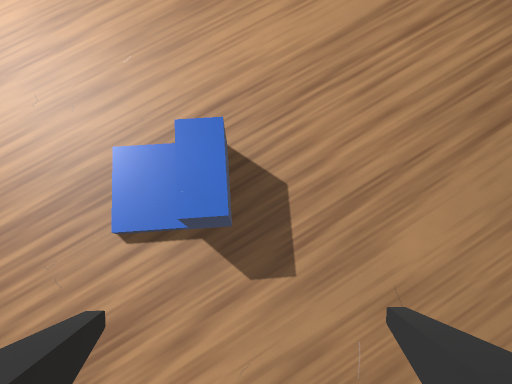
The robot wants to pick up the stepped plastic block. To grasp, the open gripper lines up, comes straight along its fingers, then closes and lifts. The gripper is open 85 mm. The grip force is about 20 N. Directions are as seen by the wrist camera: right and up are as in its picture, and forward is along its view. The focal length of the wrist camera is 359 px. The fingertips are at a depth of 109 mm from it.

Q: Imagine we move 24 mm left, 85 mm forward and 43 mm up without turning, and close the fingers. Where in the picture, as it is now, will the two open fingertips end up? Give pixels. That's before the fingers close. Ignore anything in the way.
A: (126, 182) and (284, 181)

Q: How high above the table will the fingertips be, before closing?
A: 41 mm

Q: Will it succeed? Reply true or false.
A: true

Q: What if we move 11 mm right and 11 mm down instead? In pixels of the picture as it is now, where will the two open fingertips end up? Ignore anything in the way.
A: (142, 355) and (422, 350)

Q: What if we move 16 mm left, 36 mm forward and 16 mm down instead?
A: (102, 326) and (314, 323)

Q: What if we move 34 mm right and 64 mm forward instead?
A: (232, 271) and (408, 269)

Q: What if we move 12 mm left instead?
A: (64, 318) and (346, 314)

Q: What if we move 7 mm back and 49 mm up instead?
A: (93, 150) and (395, 149)

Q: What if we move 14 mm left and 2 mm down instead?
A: (57, 325) and (339, 321)

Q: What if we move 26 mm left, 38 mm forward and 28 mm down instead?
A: (81, 353) and (290, 350)
